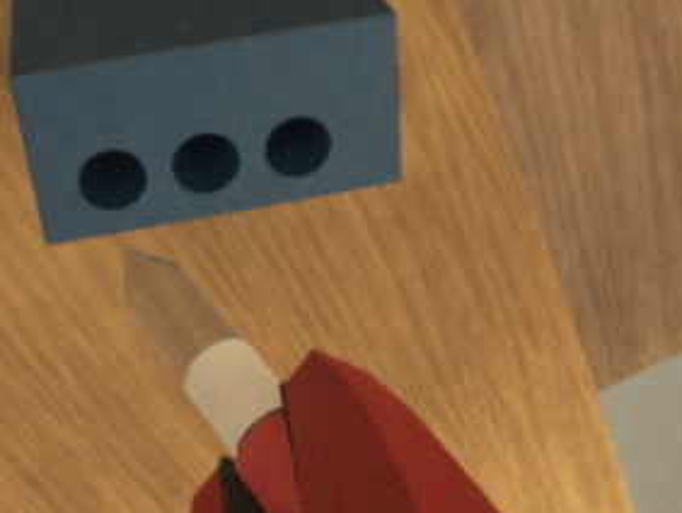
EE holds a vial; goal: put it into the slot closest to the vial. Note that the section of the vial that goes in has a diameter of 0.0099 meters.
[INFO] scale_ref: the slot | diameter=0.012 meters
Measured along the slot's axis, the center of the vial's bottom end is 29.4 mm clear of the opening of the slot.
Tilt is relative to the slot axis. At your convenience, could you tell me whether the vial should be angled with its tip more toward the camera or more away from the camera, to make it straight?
Away

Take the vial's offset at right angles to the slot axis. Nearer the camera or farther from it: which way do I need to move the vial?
Farther from it.

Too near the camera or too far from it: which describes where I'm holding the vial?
Too near the camera.

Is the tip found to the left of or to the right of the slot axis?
Right

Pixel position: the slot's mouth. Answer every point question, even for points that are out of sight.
(112, 180)

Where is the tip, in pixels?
(131, 256)

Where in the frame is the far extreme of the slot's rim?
(117, 209)

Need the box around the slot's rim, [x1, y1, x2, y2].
[77, 149, 147, 210]

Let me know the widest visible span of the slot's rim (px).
69

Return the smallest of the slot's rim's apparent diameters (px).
60

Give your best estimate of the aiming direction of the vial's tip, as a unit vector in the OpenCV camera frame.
[-0.46, -0.47, 0.75]

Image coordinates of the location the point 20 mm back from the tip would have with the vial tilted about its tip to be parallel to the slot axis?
(145, 340)

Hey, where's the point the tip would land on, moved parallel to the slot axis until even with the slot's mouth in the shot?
(115, 161)

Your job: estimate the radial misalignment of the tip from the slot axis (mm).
4
